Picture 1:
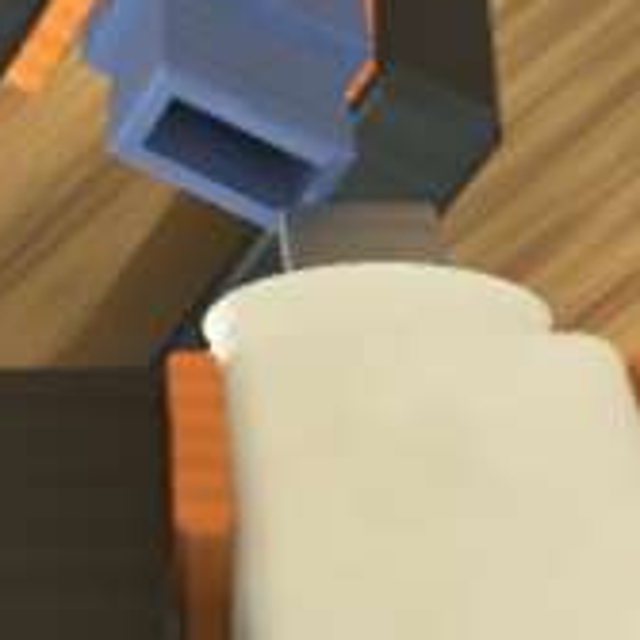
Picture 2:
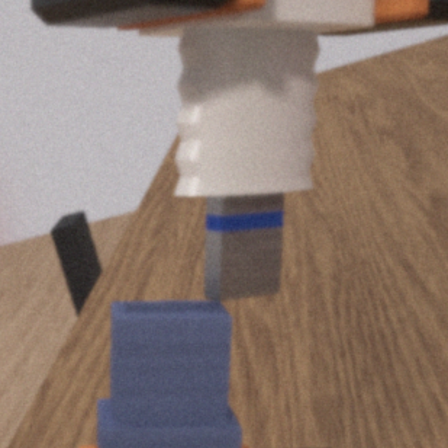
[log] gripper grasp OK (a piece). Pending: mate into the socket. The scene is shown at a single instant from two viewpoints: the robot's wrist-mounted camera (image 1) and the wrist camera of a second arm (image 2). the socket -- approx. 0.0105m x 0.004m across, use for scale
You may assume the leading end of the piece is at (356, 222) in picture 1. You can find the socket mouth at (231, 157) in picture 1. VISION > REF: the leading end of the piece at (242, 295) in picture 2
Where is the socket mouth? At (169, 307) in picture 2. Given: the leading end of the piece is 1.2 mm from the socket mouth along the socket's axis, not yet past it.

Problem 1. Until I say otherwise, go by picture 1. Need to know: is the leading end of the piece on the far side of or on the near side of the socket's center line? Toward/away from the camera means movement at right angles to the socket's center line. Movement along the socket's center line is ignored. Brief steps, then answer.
Picture 1: tip at (356, 222), socket at (231, 157)
Picture 2: tip at (242, 295), socket at (169, 307)
Let g be the gap along the axis, d the offset away from picture 1's camera, and s the offset to the right in picture 1
s ≈ 7.1 mm
In picture 1 it looks 4.3 mm out along the axis: 0.49 g + 0.87 d - 0.04 s = 4.3
In picture 2 it looks 1.6 mm out along the axis: 0.97 g - 0.19 d + 0.18 s = 1.6
Solving: g = 1.2 mm, d = 4.6 mm
=> Far side
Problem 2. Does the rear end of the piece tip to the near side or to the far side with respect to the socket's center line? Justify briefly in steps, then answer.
If it were straight, the piece would be seen about 31° from end-on
It's seen about 28° from end-on
Its rear end leans 31 - 28 = 3° to the near side, so its tip points to the far side
=> Near side
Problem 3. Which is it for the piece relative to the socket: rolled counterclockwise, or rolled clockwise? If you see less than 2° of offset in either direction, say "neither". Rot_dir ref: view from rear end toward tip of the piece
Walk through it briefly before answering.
Across its tip, its midline runs from (284, 223) to (428, 222)
Matched to the socket, that would run from (294, 192) to (418, 252)
So it's rolled about 29° counterclockwise
=> Counterclockwise
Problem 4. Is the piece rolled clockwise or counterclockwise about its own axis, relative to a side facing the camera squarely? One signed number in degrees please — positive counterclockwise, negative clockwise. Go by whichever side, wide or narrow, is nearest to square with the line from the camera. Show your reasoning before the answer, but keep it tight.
Across its tip, its midline runs from (284, 223) to (428, 222)
Square to the camera, that would run from (286, 236) to (427, 208)
So it's rolled about 12° clockwise
=> -12
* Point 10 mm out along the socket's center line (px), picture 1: (236, 243)
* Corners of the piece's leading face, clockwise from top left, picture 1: (285, 204), (429, 202), (427, 241), (284, 242)
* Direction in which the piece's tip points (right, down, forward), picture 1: [0.02, -0.42, 0.91]
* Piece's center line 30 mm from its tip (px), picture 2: (251, 27)
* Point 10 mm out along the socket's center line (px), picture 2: (172, 222)
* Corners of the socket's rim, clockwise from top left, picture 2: (124, 303), (211, 302), (217, 311), (127, 312)
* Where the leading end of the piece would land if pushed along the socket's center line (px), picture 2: (241, 305)
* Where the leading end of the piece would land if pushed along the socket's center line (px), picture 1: (355, 212)
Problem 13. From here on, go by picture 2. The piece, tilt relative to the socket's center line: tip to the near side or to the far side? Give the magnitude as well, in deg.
Near side, 3°
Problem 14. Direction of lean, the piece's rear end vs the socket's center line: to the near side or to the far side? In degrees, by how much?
Far side, 3°
